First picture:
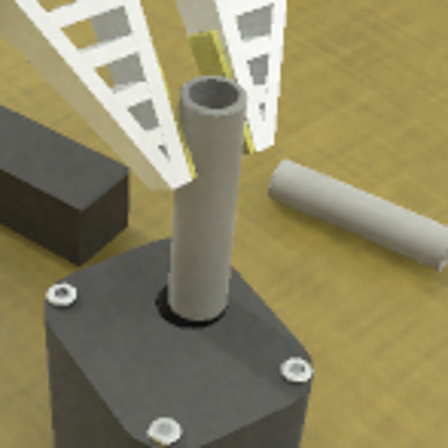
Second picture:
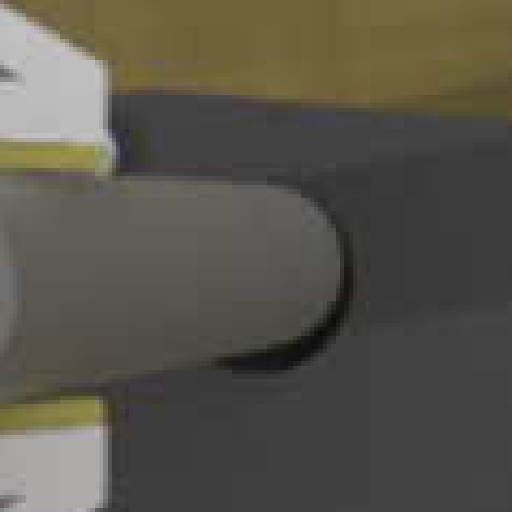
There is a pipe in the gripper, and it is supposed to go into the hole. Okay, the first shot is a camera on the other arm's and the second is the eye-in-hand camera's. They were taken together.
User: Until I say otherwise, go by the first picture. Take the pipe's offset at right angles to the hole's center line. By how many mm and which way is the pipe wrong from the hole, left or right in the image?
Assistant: 1.2 mm right
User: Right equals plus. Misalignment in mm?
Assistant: 1.2 mm
